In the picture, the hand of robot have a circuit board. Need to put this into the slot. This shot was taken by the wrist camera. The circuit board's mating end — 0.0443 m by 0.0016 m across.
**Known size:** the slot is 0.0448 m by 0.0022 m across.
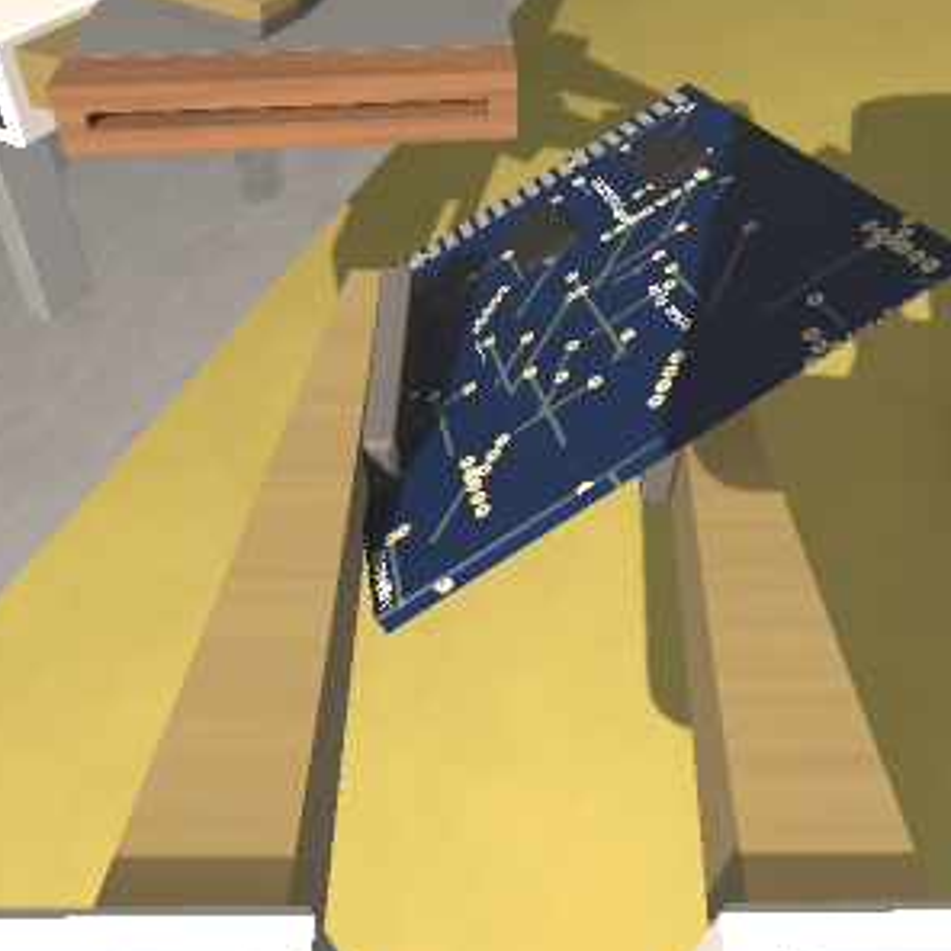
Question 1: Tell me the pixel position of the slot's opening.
(291, 114)
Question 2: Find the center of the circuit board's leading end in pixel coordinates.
(515, 197)
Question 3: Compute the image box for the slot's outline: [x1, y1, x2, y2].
[84, 98, 489, 130]
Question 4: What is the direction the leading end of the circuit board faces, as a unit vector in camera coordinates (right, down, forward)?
[-0.24, -0.34, 0.91]
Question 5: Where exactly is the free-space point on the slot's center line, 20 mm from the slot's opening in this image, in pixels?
(273, 215)
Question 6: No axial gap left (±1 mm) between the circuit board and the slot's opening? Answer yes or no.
No
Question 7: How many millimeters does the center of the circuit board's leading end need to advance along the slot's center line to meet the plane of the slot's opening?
14.3 mm
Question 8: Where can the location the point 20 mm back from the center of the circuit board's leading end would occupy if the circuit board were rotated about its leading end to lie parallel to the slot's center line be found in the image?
(533, 320)
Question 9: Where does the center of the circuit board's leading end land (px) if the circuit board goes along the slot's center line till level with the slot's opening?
(505, 129)
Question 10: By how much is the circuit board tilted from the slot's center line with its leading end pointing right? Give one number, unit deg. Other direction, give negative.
-6
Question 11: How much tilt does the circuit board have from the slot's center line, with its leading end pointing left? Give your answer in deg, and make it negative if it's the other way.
+6
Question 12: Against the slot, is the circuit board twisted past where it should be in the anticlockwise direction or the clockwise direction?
anticlockwise
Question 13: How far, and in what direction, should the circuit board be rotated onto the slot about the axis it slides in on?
28 degrees clockwise
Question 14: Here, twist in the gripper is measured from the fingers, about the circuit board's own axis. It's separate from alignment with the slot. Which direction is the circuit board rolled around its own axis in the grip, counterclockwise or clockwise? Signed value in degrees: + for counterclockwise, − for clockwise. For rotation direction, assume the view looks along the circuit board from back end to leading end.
+30
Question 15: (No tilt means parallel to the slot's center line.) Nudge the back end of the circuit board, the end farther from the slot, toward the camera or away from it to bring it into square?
Away from it
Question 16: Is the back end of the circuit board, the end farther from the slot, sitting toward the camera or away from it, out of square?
Toward the camera
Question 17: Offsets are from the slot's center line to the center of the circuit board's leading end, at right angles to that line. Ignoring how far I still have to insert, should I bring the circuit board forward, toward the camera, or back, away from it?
I should bring it forward.
